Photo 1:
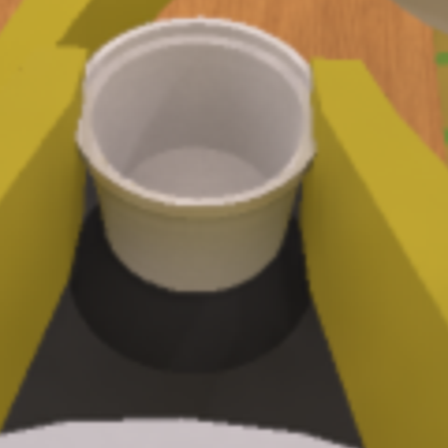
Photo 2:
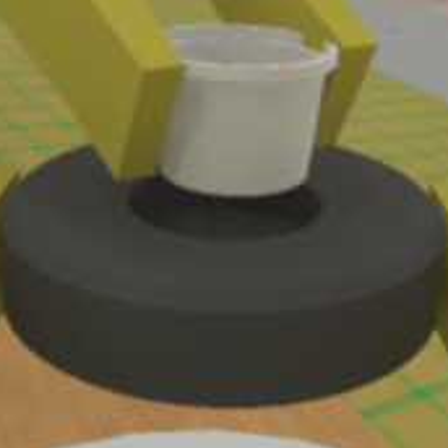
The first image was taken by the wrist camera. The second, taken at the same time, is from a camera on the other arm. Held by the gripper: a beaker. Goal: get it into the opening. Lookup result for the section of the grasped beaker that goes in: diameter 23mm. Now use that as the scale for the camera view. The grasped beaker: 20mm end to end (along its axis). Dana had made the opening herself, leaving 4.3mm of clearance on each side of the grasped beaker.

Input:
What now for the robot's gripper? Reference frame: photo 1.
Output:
It's lined up and straight, so slide it straight in.
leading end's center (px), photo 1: (195, 215)
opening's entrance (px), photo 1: (191, 264)
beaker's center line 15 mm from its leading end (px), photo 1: (197, 134)
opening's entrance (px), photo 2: (225, 199)
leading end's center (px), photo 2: (233, 168)
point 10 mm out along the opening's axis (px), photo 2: (227, 140)
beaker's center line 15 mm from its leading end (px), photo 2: (237, 76)
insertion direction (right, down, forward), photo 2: [-0.03, 0.97, 0.25]
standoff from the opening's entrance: 6.3 mm
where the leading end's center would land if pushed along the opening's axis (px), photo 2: (232, 205)
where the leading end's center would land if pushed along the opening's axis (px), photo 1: (194, 247)

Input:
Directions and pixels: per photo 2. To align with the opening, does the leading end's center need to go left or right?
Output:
left

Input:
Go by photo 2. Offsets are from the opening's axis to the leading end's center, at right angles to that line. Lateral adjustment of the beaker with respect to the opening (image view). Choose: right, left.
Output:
Left
